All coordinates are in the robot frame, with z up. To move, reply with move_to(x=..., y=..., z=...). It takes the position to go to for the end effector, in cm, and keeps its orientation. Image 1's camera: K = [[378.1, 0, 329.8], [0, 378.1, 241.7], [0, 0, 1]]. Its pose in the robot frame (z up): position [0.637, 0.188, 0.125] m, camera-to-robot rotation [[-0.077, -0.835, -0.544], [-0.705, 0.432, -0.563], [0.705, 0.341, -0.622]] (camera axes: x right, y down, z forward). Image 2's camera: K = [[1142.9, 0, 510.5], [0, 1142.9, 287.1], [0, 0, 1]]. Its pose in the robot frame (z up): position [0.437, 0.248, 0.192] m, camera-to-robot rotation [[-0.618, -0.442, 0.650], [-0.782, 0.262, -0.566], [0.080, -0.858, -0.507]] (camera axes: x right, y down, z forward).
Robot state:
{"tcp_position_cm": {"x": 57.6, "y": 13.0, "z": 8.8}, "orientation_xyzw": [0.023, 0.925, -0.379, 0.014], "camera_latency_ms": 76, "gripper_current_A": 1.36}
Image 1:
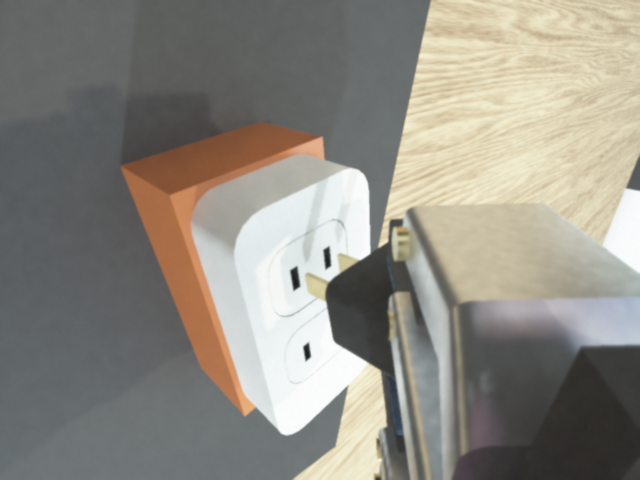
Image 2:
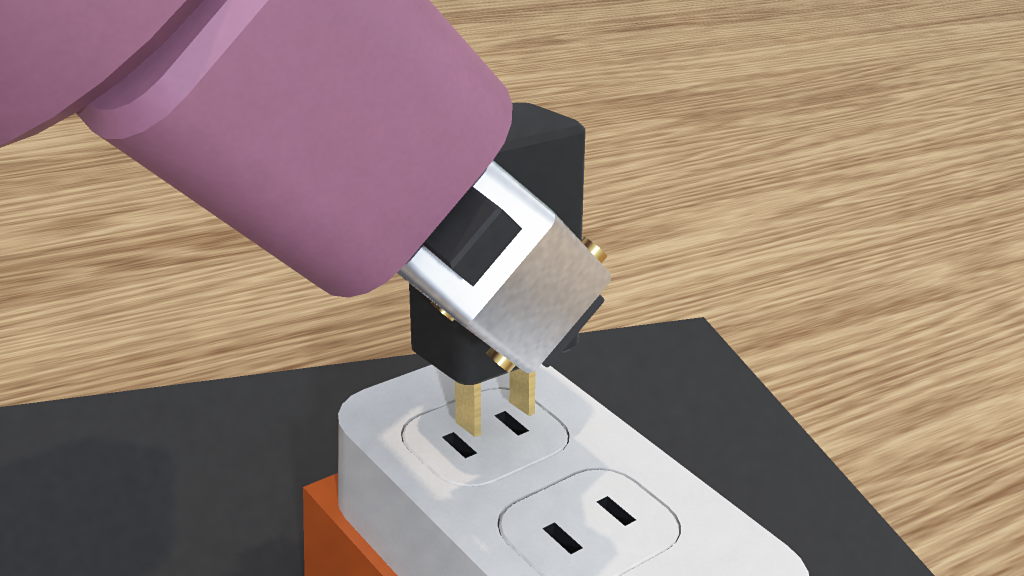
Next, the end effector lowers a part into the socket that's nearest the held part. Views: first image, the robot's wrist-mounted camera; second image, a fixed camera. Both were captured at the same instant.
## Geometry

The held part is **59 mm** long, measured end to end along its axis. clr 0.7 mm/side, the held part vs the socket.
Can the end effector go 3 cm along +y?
move_to(x=57.6, y=16.0, z=8.8)

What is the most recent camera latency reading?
76 ms

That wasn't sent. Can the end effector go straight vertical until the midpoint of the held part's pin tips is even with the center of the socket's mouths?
move_to(x=57.6, y=13.0, z=8.5)
